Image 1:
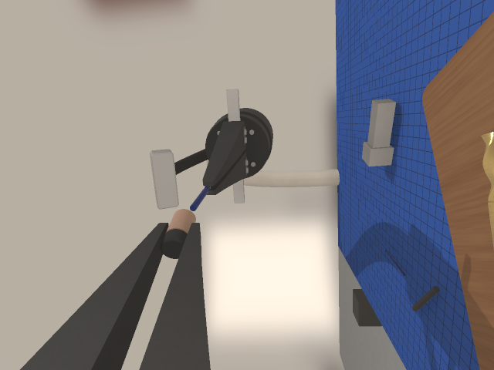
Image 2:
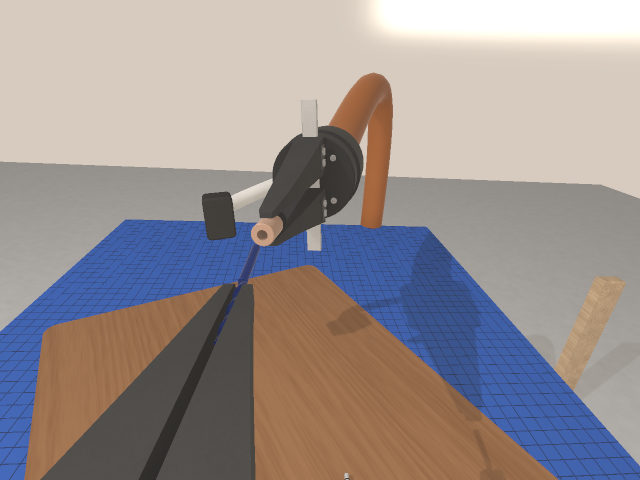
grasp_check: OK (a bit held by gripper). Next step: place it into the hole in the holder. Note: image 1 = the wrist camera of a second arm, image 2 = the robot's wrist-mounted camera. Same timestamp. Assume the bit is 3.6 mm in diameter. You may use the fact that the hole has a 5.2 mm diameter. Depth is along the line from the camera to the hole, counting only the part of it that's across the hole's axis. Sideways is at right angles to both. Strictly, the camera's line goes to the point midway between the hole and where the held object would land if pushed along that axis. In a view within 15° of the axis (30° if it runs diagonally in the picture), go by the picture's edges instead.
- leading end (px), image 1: [192, 208]
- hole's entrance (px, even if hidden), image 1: [184, 218]
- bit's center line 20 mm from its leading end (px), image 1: [202, 194]
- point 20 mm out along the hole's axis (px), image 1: [191, 198]
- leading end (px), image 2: [256, 247]
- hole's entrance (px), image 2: [262, 235]
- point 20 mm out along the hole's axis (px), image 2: [247, 251]
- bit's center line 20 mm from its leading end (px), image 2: [246, 271]
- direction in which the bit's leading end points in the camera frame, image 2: [0.03, -0.46, 0.89]
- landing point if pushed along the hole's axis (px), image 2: [262, 240]
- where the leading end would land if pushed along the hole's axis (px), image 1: [189, 218]
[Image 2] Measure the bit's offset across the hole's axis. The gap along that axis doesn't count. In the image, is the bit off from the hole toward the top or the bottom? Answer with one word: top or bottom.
bottom
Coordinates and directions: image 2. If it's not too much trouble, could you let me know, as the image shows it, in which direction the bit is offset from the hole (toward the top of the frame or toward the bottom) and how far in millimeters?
Toward the bottom of the frame, 2 mm
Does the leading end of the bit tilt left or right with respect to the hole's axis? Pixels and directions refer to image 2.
left
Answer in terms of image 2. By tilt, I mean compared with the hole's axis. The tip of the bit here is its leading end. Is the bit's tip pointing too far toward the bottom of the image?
No
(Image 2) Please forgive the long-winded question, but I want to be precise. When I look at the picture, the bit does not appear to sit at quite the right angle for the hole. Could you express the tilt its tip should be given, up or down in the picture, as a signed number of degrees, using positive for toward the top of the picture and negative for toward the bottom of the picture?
-6°
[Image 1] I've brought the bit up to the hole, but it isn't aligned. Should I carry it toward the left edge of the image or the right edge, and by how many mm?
The left edge, 2 mm
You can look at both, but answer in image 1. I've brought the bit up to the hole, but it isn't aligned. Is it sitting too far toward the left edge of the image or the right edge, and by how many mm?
The right edge, 2 mm
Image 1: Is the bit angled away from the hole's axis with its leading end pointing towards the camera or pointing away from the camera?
towards
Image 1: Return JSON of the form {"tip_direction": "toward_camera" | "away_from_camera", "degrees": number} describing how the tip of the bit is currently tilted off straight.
{"tip_direction": "toward_camera", "degrees": 5}
